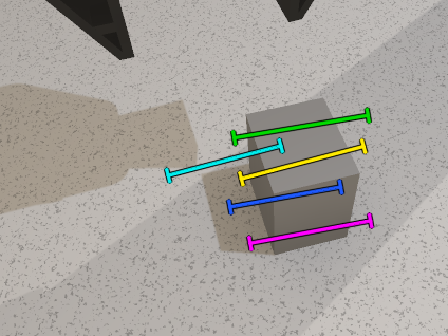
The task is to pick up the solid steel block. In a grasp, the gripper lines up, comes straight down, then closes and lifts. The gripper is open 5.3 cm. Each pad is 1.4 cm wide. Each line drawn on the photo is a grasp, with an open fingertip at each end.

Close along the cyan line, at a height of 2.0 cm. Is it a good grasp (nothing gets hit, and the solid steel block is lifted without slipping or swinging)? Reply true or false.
false
